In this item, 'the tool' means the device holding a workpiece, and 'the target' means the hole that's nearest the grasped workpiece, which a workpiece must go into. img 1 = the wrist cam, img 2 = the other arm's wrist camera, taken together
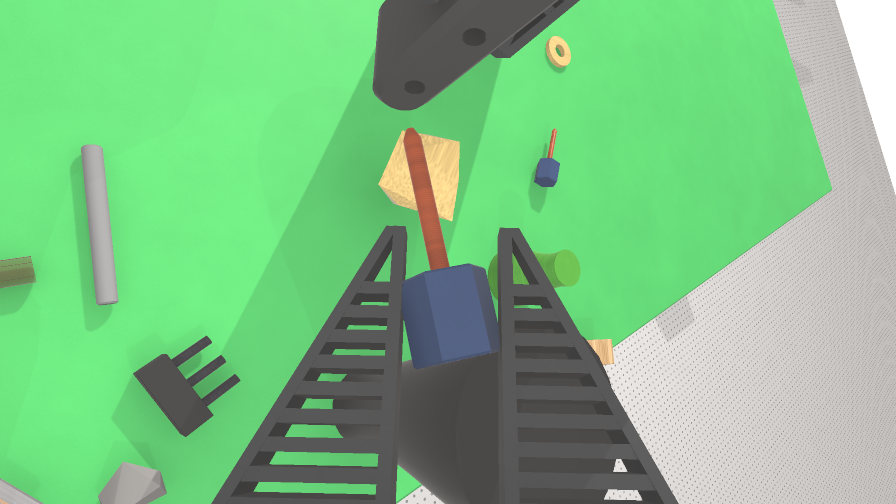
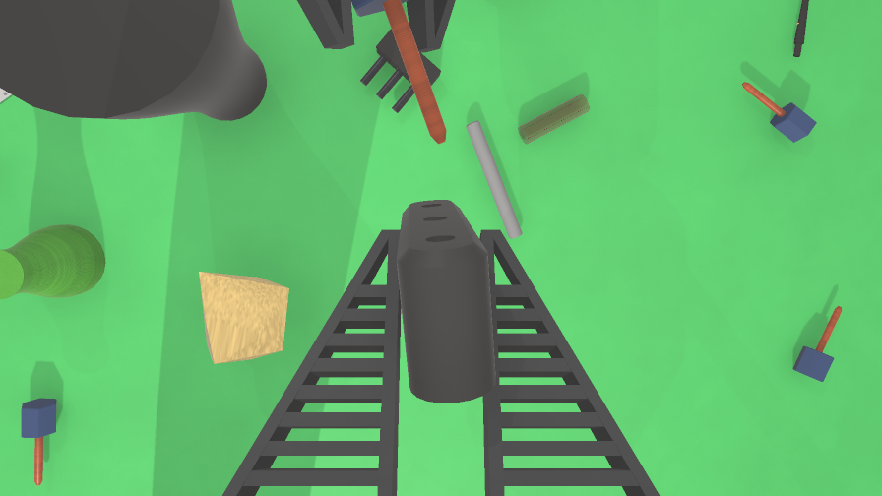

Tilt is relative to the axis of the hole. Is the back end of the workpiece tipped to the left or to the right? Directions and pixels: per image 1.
right
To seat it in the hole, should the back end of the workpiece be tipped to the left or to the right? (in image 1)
left
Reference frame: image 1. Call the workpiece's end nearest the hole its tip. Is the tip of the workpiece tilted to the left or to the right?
The tip is tilted to the left.
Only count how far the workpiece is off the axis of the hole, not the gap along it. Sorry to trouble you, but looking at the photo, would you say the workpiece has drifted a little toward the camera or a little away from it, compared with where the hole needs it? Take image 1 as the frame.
toward
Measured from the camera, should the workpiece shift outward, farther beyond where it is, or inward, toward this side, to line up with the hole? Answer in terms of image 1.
Outward
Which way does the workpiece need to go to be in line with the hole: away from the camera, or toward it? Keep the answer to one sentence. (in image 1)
It needs to go away from the camera.
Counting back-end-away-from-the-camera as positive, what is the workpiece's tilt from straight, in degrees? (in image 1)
7.0 degrees
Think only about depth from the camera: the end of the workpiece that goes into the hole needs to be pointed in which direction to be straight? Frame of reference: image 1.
Away from the camera
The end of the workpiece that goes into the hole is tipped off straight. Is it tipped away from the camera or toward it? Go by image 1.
toward
